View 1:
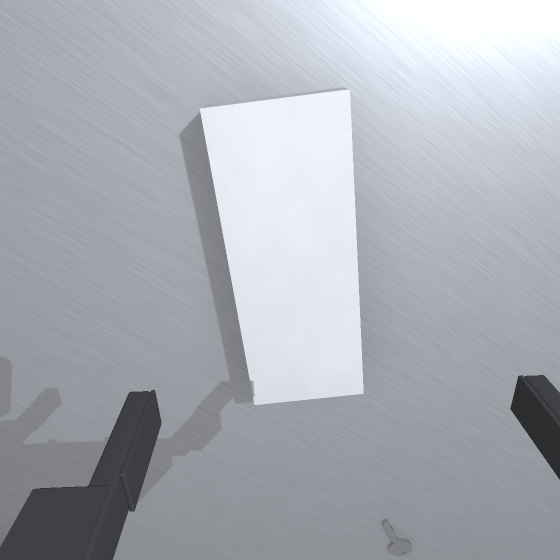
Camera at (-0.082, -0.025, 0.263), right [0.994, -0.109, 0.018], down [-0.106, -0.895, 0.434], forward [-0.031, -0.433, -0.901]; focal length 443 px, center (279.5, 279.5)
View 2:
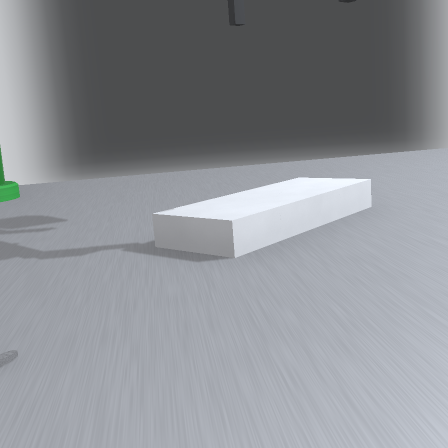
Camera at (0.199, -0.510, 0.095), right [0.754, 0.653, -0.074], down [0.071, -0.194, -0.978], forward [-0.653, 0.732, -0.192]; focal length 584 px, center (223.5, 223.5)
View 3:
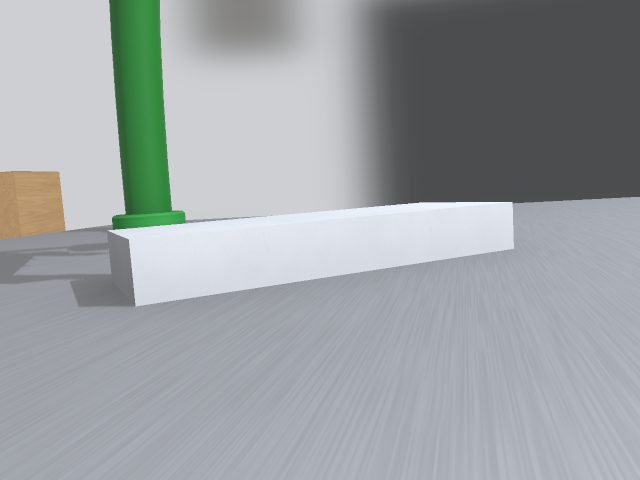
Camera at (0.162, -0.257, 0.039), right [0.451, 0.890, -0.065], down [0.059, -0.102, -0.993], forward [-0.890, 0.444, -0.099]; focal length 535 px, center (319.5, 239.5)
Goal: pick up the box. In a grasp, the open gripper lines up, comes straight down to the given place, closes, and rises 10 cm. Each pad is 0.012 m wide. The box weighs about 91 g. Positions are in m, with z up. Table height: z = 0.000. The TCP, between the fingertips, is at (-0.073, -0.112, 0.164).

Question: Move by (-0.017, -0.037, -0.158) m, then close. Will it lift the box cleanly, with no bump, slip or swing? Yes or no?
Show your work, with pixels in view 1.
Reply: Open fingertips: (201, 283) and (359, 277)
Their height above the table: 0.006 m
Way in: clear.
The fingers overlap it by 0.019 m from their tips.
Width at the pads: 0.076 m
Once gripped, the pads press on it head-on.
Weight: about 91 g
Center of mass: (293, 264), 0.014 m horizontally from the middle of where it's gripped
The pads can hold that.
Answer: Yes
